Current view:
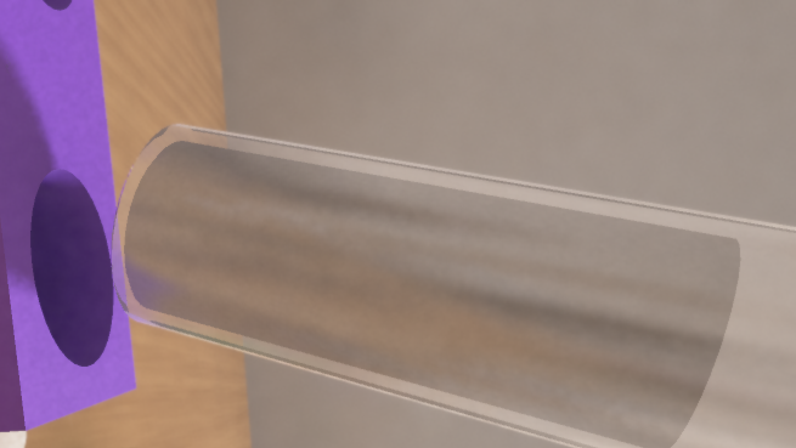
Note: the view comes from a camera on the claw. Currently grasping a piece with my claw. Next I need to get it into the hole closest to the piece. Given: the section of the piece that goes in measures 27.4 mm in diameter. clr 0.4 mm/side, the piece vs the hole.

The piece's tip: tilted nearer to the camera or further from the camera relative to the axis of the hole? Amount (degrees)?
further, 12°
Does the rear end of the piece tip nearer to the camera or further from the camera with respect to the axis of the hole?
nearer
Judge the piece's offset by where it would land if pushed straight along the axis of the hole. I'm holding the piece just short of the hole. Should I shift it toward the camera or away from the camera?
I should shift it toward the camera.
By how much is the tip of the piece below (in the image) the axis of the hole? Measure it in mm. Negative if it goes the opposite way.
-4.5
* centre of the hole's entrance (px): (77, 268)
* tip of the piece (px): (159, 224)
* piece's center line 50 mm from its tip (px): (544, 313)
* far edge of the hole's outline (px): (110, 262)
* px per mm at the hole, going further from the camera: 2.8
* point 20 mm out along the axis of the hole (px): (212, 251)
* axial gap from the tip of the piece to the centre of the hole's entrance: 12.6 mm
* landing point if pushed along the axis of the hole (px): (75, 236)
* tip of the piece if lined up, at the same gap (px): (161, 258)
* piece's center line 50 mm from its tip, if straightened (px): (553, 169)
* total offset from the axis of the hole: 4.7 mm
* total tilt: 22°
